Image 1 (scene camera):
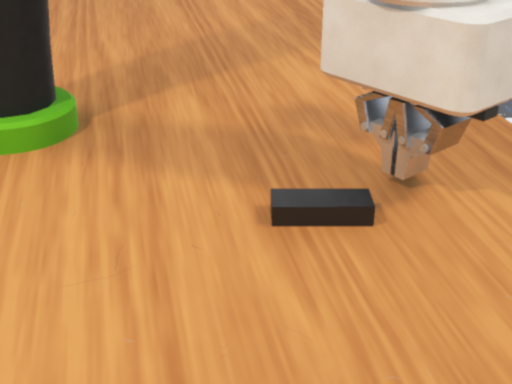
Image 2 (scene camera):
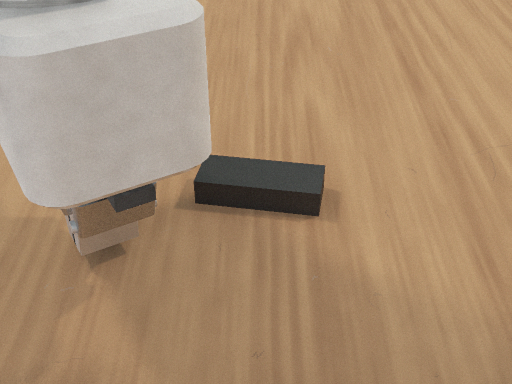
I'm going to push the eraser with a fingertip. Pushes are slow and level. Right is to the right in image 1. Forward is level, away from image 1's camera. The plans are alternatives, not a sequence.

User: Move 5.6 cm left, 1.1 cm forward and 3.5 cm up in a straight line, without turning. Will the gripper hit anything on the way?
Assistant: No.

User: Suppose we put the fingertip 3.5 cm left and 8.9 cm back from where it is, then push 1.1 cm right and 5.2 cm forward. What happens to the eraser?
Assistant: It slides, and turns counterclockwise by about 40° (seen from above).

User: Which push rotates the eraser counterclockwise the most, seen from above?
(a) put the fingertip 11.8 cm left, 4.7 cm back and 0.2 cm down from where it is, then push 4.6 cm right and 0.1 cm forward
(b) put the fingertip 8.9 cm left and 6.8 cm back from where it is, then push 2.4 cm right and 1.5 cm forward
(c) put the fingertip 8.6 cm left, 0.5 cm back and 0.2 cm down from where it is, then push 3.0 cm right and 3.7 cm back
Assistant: (c)

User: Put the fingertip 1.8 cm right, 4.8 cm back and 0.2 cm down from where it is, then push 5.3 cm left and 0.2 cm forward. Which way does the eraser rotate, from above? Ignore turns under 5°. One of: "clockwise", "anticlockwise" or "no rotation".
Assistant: no rotation

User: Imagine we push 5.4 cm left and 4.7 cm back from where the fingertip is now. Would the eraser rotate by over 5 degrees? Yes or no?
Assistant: Yes

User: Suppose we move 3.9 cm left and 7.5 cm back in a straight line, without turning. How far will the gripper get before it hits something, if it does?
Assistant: About 3.4 cm

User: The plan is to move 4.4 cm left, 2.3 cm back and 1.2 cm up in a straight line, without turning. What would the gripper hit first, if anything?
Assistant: Nothing

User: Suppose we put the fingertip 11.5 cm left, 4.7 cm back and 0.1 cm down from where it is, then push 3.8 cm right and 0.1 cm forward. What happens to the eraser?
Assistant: It slides along with almost no turn.

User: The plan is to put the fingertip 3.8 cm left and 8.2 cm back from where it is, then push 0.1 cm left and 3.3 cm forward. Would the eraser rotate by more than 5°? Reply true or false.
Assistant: true

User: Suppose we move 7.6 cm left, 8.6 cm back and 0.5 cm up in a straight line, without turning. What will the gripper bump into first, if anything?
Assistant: The eraser
